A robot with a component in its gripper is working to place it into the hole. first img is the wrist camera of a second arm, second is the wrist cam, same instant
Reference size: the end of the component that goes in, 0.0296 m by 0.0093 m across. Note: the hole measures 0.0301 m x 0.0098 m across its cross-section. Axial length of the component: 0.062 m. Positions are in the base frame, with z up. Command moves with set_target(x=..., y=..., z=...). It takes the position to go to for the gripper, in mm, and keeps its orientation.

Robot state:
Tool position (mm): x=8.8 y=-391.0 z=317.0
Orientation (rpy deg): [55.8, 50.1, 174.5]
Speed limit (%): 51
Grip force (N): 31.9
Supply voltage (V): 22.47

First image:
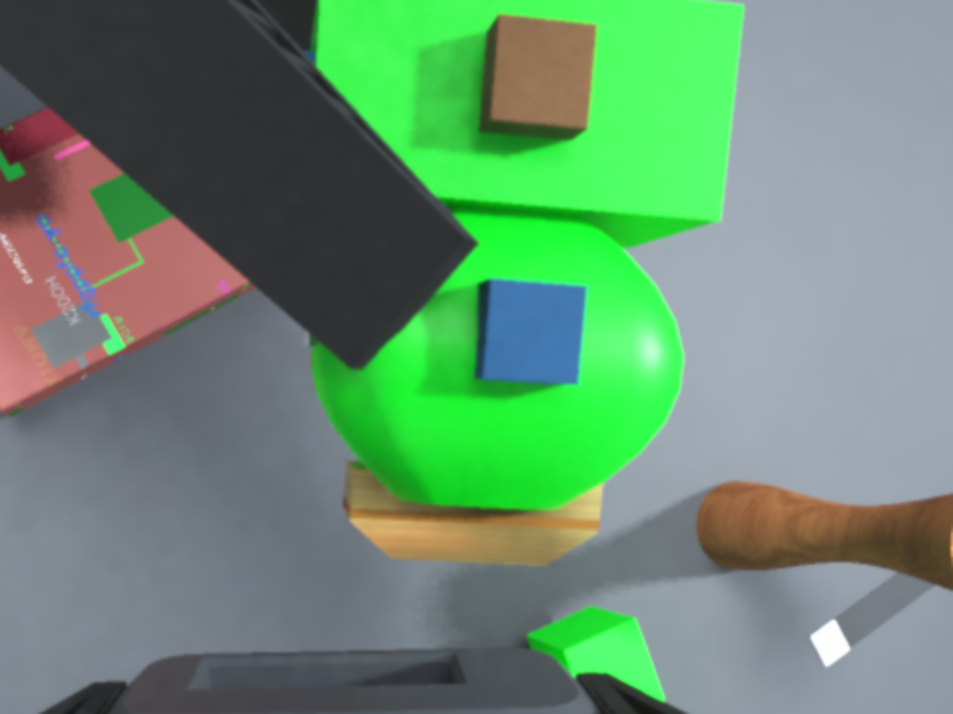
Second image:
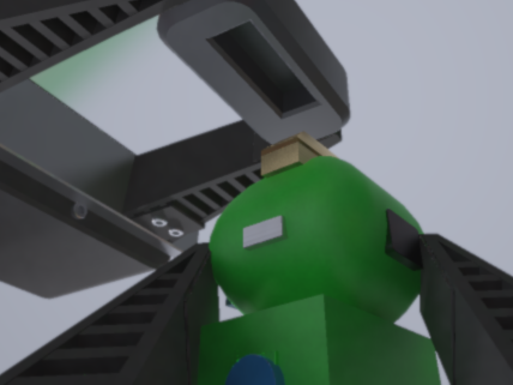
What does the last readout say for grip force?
31.9 N
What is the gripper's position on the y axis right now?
-391.0 mm
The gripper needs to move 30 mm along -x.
set_target(x=-21.2, y=-391.0, z=317.0)
